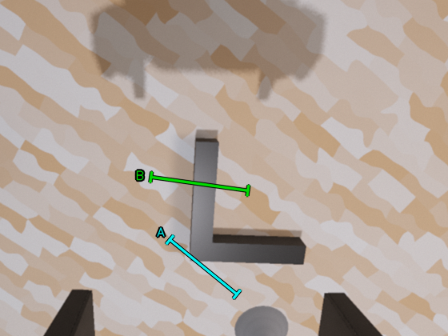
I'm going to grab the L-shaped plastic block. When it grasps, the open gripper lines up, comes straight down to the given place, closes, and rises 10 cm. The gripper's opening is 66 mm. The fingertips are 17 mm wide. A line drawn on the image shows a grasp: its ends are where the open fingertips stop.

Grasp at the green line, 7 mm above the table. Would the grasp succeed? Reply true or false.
true
